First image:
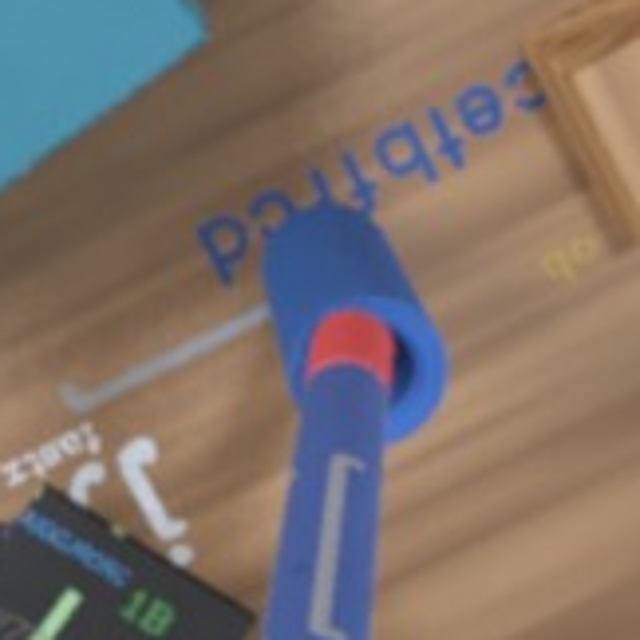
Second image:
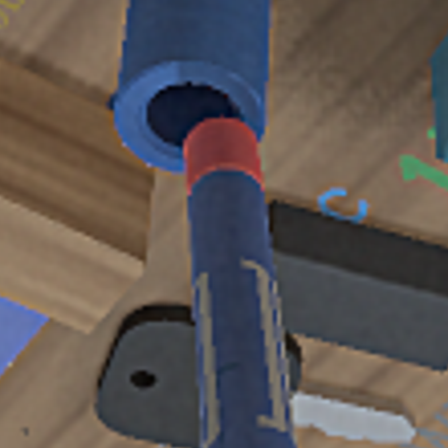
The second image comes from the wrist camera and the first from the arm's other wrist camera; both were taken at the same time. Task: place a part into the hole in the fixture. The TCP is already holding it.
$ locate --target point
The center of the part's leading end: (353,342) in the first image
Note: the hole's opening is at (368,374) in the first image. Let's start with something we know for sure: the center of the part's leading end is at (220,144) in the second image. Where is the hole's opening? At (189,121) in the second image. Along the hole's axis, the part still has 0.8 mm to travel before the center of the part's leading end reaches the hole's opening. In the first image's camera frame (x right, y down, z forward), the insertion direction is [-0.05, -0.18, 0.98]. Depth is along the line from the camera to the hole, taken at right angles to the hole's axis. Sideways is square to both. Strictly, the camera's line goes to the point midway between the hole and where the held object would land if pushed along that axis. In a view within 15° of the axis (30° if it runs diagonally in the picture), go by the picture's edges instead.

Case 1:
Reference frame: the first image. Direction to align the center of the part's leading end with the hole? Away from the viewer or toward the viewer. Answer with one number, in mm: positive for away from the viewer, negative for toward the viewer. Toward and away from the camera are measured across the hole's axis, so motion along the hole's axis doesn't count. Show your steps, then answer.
The first image: leading end at (353,342), hole at (368,374)
The second image: leading end at (220,144), hole at (189,121)
Let g be the gap along the axis, d the offset away from the first image's camera, and s the offset to the right in the first image
s ≈ -0.3 mm
In the first image it looks -3.5 mm out along the axis: 0.37 g + 0.93 d = -3.5
In the second image it looks 2.1 mm out along the axis: 0.67 g - 0.44 d + 0.6 s = 2.1
Solving: g = 0.7 mm, d = -4.1 mm
Answer: 4.1
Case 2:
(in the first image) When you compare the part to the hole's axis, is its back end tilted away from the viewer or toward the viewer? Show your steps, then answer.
Leading end at (353,342)
30 mm back along its center line: (331,511)
If it were straight, that would be at (399,466)
The difference has a component of 22.6 px away from the viewer
At about 11.45 px/mm, that's 22.6 / 11.45 = 2.0 mm
Its back end leans asin(2.0 / 30) = 4° that way, so its leading end points toward the viewer
Answer: Away
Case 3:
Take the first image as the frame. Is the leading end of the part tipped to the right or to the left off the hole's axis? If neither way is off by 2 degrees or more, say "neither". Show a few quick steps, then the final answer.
Leading end at (353,342)
30 mm back along its center line: (331,511)
If it were straight, that would be at (399,466)
The difference has a component of 80.0 px to the left
At about 12.26 px/mm, that's 80.0 / 12.26 = 6.5 mm
Its back end leans asin(6.5 / 30) = 13° that way, so its leading end points to the right
Answer: Right
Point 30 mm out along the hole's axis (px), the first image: (418,503)
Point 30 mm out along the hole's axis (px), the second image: (172,335)
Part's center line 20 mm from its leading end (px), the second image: (230,249)
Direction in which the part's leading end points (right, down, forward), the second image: [-0.08, -0.51, 0.85]
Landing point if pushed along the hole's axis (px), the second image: (221,139)
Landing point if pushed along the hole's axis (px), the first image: (352,339)
